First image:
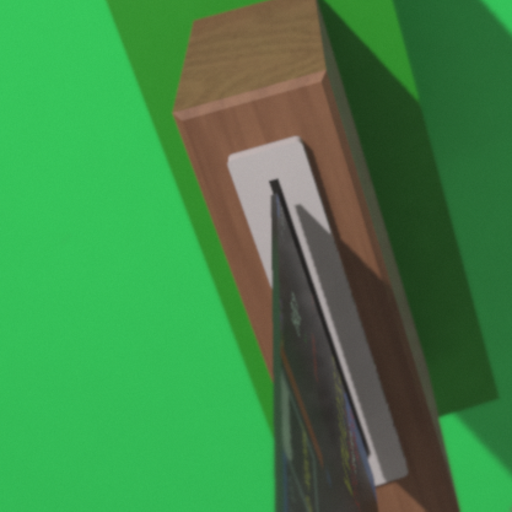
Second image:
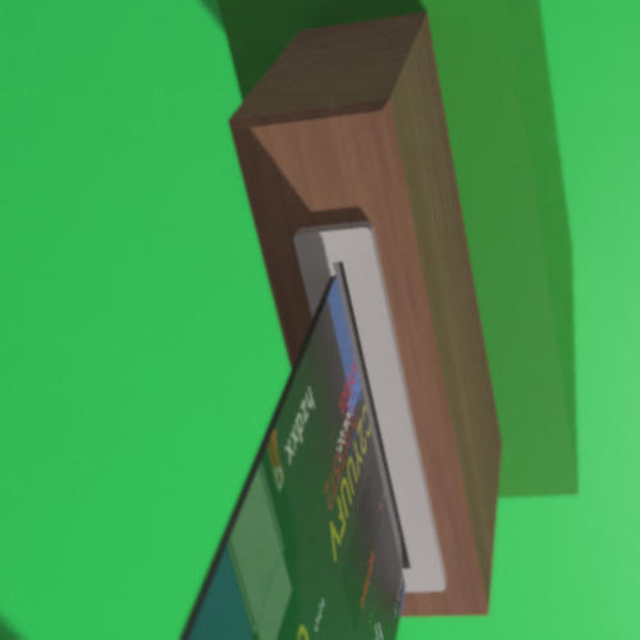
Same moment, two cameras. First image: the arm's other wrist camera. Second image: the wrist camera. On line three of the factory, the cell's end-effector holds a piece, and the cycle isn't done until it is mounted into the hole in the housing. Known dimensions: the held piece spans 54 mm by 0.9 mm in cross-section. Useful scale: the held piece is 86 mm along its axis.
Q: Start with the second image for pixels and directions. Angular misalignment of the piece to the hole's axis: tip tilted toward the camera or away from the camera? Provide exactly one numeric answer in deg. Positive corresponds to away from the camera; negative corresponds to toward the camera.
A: +1

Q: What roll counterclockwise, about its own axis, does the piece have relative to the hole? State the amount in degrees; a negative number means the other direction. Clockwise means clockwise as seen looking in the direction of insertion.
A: 0

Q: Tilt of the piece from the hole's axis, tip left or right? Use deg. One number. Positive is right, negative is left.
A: 0

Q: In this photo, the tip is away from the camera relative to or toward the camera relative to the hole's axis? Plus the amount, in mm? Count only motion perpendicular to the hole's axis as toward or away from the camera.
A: 0 mm
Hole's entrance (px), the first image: (324, 330)
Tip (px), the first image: (325, 344)
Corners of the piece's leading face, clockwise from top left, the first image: (273, 202), (279, 200), (371, 469), (366, 470)
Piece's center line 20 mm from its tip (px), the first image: (333, 432)
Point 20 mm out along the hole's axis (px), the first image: (332, 413)
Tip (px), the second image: (370, 439)
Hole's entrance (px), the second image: (374, 424)
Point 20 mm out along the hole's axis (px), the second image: (350, 516)
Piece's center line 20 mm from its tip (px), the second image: (345, 534)
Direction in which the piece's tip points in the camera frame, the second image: [0.17, -0.39, 0.91]
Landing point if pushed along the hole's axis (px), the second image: (374, 424)
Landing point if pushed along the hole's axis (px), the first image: (324, 330)
